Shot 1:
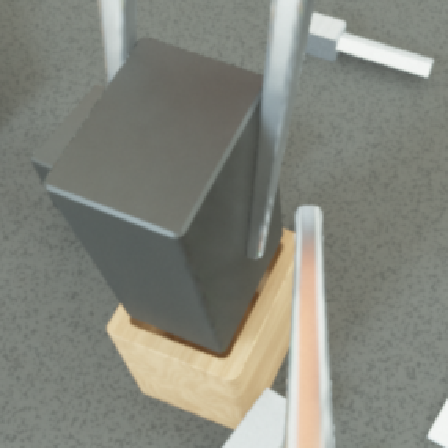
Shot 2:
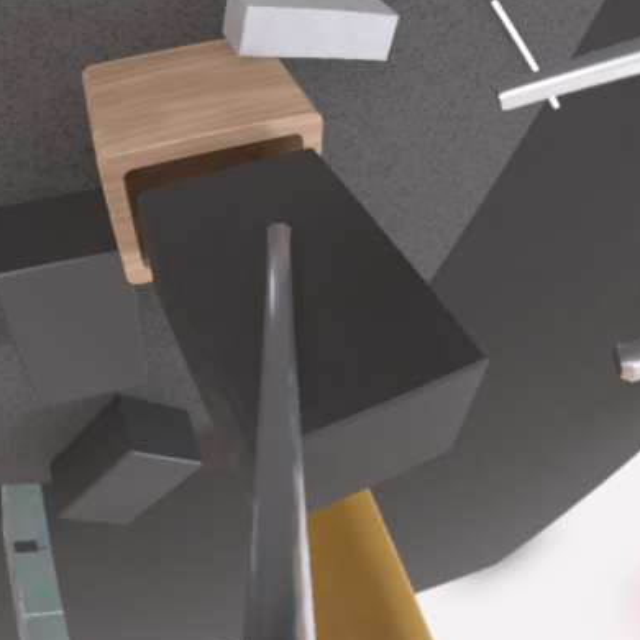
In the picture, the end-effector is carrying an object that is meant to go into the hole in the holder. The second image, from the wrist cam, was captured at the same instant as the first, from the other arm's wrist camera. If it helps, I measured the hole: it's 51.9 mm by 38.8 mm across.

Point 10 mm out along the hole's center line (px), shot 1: (205, 267)
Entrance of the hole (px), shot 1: (208, 282)
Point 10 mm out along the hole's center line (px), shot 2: (228, 225)

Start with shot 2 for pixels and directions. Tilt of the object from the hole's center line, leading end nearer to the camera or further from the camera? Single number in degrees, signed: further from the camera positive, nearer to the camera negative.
0
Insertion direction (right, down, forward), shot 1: [0.00, 0.48, 0.88]
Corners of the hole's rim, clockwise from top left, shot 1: (193, 211), (286, 243), (226, 361), (126, 323)
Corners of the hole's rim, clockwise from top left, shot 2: (121, 171), (303, 132), (301, 231), (144, 270)
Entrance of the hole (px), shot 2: (219, 203)
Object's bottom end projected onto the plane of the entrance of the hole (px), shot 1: (210, 285)
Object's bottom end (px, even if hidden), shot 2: (231, 219)

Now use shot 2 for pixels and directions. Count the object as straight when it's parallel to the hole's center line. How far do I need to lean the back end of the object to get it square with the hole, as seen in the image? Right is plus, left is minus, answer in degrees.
-5°
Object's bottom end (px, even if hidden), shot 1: (207, 272)

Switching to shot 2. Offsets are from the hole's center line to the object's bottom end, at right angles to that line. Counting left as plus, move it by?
1.3 mm

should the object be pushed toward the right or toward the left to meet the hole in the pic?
toward the left

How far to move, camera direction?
0.9 mm away from the camera.

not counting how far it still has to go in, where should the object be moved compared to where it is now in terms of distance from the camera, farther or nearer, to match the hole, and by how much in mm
farther, 0.9 mm
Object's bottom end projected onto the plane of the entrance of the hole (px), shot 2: (222, 200)
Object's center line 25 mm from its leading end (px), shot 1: (195, 237)

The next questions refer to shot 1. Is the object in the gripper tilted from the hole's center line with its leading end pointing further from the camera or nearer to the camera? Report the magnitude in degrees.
Further, 5 deg

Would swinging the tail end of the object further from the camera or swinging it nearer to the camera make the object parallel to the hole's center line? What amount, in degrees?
Further, 5 deg

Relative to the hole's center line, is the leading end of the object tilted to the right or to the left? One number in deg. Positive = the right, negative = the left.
+2
